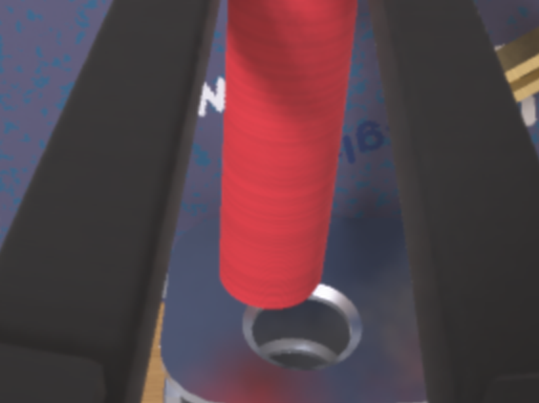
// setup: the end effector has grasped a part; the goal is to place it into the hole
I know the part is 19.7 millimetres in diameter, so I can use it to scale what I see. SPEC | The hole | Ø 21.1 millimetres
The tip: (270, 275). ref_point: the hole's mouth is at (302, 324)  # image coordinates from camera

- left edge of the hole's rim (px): (252, 319)
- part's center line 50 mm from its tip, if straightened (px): (287, 67)
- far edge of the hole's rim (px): (305, 288)
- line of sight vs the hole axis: 38 degrees
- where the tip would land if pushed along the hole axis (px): (265, 328)
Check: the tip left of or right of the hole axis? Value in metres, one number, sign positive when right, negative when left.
-0.0076
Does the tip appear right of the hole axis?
no
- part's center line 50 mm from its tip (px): (287, 67)
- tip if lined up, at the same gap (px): (310, 271)
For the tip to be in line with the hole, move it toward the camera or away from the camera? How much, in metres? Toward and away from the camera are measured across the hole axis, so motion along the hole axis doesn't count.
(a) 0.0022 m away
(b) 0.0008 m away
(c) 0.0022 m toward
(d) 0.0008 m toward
a
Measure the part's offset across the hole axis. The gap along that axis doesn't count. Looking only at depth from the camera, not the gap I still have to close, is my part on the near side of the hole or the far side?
It's on the near side.
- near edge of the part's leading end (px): (265, 307)
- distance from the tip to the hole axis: 0.0080 m
